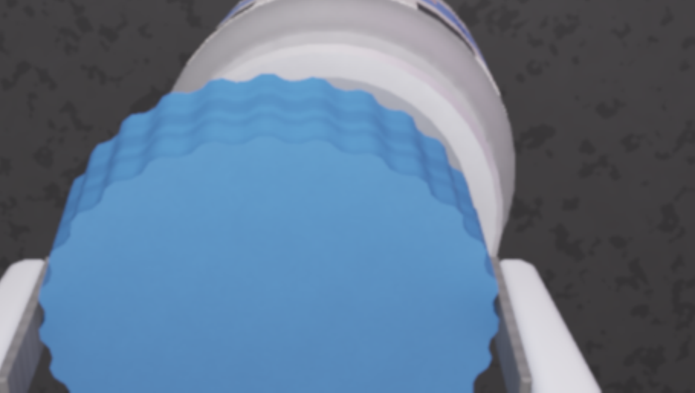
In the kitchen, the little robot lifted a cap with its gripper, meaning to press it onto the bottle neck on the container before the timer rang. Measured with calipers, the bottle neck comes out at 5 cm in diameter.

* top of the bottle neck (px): [327, 216]
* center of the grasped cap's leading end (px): [272, 254]
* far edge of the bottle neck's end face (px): [296, 366]
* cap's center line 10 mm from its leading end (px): [271, 307]
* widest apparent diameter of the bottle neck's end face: 335 px
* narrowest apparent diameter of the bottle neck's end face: 314 px
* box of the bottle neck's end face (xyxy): [162, 53, 495, 369]
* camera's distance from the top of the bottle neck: 14.6 cm
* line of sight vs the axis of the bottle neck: 22°
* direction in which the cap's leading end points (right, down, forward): [-0.03, -0.46, 0.89]
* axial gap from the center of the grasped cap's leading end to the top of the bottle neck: 10.4 mm
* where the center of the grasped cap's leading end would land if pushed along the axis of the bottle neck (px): [279, 225]
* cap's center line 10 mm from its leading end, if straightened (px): [263, 287]
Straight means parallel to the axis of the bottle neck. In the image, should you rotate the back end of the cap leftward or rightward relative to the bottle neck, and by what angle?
Leftward, 8°
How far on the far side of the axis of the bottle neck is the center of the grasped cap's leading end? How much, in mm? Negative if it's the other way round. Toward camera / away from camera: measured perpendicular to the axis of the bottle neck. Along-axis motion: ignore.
2.8
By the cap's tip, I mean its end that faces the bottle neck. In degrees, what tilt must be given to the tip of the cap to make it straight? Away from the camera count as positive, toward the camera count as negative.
+15°
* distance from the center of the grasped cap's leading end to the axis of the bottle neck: 7.0 mm
